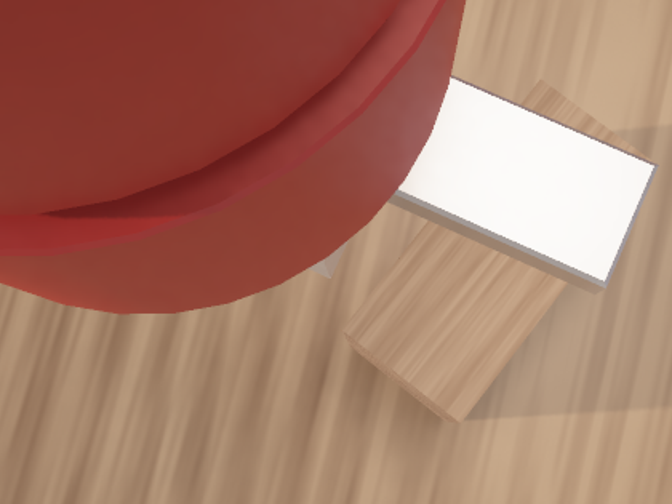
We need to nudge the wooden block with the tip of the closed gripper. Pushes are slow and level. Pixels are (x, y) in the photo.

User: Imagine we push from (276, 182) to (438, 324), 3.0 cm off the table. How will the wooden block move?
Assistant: It slides, and turns counterclockwise by about 35° (seen from above).
